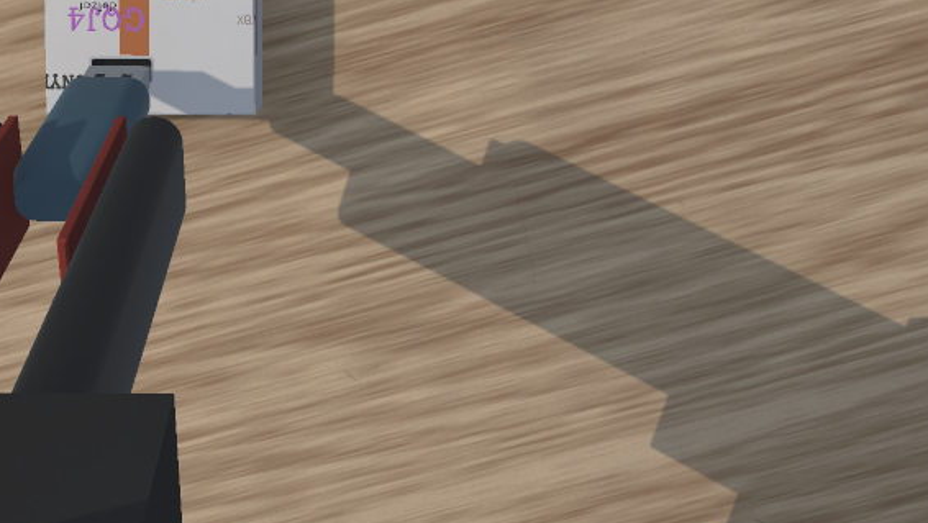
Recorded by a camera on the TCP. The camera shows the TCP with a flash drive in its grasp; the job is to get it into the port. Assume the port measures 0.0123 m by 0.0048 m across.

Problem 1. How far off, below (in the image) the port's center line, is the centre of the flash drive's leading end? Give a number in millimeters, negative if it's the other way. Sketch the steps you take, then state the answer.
Leading end at (119, 75), port at (121, 70)
Gap along the axis ≈ 9.0 mm
Pushed straight in, it lands at (128, 72)
Its miss has a component of 1.6 px toward the bottom of the picture
Scale that way ≈ 4.83 px/mm
Offset = 1.6 / 4.83 = 0.3 mm
=> 0.3
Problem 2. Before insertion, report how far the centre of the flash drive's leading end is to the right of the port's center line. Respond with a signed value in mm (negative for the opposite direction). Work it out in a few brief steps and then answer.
Leading end at (119, 75), port at (121, 70)
Gap along the axis ≈ 9.0 mm
Pushed straight in, it lands at (128, 72)
Its miss has a component of 7.0 px to the right
Scale that way ≈ 4.84 px/mm
Offset = 7.0 / 4.84 = 1.4 mm
=> 1.4
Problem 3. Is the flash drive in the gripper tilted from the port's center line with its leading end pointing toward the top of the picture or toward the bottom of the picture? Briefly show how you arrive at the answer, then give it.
Leading end at (119, 75)
50 mm back along its center line: (59, 190)
If it were straight, that would be at (55, 103)
The difference has a component of 88.7 px toward the bottom of the picture
At about 6.24 px/mm, that's 88.7 / 6.24 = 14.2 mm
Its back end leans asin(14.2 / 50) = 16° that way, so its leading end points toward the top of the picture
=> up
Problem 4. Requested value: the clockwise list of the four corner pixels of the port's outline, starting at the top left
(91, 58), (151, 59), (151, 82), (92, 82)
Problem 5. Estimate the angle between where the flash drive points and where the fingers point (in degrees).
0
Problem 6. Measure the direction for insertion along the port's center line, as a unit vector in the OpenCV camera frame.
[0.00, -0.09, 1.00]
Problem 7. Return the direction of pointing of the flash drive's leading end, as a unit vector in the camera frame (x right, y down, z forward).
[0.00, -0.37, 0.93]
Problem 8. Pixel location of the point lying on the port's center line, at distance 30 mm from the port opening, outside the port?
(88, 84)
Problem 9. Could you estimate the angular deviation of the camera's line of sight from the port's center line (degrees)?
12
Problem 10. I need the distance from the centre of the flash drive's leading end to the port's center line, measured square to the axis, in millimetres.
1.5
